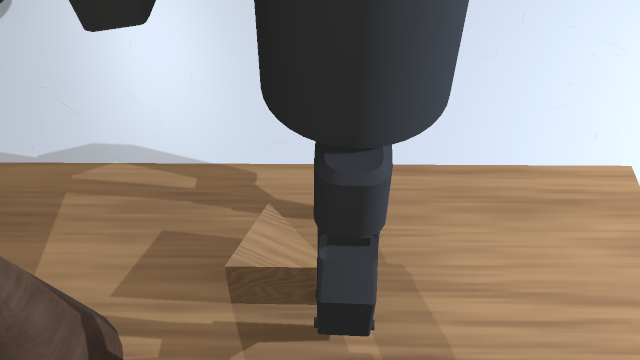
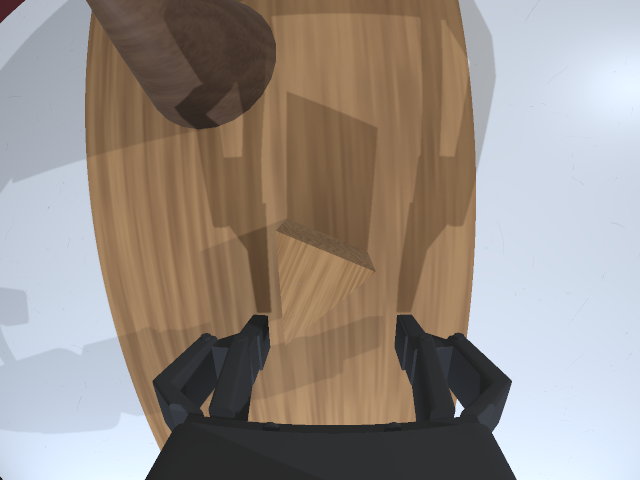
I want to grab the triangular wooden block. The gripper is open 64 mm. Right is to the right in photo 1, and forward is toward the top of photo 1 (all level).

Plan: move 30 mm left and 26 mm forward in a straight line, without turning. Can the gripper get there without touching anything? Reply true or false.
false
